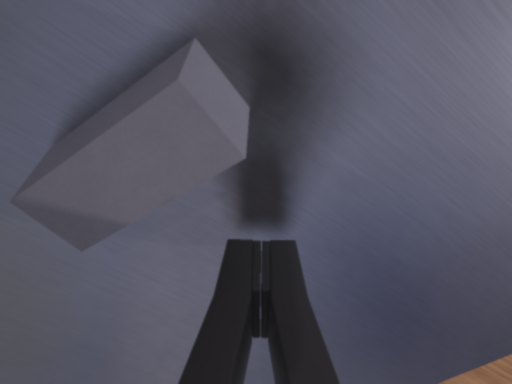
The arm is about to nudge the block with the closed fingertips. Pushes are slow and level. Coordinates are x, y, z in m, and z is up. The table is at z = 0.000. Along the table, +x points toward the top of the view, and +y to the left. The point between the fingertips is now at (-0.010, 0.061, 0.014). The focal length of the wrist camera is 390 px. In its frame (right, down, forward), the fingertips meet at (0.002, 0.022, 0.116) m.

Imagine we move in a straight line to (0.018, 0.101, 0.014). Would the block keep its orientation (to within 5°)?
No.
